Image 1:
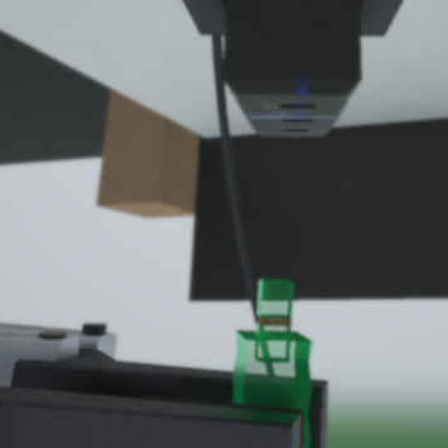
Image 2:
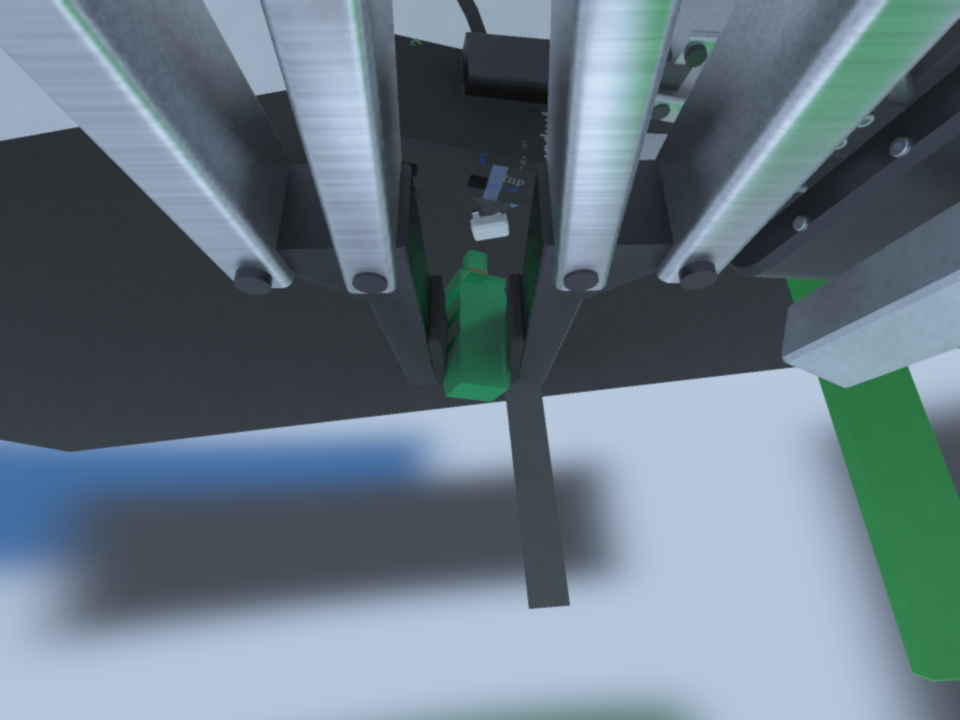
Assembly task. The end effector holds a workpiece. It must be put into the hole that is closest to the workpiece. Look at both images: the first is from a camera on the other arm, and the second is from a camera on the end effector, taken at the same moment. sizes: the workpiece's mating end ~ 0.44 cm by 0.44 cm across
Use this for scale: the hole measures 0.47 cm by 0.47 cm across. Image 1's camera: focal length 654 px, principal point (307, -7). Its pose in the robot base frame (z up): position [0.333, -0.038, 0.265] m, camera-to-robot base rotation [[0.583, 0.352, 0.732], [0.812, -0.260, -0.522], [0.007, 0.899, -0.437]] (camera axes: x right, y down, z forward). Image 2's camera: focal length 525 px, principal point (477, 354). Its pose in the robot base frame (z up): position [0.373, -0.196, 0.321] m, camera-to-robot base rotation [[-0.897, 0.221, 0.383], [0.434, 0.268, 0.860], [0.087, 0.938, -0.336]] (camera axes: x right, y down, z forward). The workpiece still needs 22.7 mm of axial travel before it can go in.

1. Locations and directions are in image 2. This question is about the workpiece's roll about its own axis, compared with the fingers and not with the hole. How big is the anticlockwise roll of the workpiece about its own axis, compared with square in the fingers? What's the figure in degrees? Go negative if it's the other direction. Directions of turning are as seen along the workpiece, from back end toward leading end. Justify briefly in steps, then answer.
Across its leading end, its midline runs from (465, 254) to (483, 258)
Square in the fingers, that would run from (464, 256) to (484, 256)
So it's rolled about 23° clockwise
Final answer: -23

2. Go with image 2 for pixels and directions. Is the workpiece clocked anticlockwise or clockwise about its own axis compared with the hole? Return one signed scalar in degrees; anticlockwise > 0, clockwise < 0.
-12

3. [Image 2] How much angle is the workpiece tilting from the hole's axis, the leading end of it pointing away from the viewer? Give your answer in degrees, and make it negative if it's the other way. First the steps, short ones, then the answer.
Leading end at (474, 256)
30 mm back along its center line: (476, 382)
If it were straight, that would be at (464, 384)
The difference has a component of 1.7 px toward the viewer
At about 1.57 px/mm, that's 1.7 / 1.57 = 1.1 mm
Its back end leans asin(1.1 / 30) = 2° that way, so its leading end points away from the viewer
Final answer: 2

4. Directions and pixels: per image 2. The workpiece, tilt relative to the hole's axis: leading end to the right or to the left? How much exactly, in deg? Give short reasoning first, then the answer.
Leading end at (474, 256)
30 mm back along its center line: (476, 382)
If it were straight, that would be at (464, 384)
The difference has a component of 11.4 px to the right
At about 4.98 px/mm, that's 11.4 / 4.98 = 2.3 mm
Its back end leans asin(2.3 / 30) = 4° that way, so its leading end points to the left
Final answer: left, 4 deg

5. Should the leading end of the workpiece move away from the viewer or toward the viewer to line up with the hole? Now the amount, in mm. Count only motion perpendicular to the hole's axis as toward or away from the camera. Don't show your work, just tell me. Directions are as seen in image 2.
away, 2.8 mm

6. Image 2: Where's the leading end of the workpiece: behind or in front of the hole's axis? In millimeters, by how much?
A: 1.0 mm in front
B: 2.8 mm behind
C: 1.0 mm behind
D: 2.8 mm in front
D

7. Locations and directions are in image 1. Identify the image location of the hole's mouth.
(296, 120)

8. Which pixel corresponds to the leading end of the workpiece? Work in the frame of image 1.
(276, 280)

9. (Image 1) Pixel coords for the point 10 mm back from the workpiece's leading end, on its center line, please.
(271, 358)

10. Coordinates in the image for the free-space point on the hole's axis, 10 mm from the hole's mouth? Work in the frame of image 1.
(296, 187)

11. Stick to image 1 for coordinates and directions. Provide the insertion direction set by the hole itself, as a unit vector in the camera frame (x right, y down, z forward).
[0.00, -0.96, 0.29]

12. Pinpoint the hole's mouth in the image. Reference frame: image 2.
(478, 182)

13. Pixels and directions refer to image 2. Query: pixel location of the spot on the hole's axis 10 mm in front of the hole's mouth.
(475, 216)

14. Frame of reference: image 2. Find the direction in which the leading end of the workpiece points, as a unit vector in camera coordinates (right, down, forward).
[-0.01, -0.92, 0.40]

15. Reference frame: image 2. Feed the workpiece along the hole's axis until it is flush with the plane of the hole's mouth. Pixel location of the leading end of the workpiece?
(481, 174)

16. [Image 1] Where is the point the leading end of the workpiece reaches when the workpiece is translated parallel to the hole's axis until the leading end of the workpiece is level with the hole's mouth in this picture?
(278, 120)

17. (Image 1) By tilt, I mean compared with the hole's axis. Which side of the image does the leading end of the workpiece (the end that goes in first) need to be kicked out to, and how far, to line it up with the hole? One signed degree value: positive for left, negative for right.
3°

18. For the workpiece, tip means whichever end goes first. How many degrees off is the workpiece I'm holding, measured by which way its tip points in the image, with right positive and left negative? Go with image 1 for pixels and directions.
3°
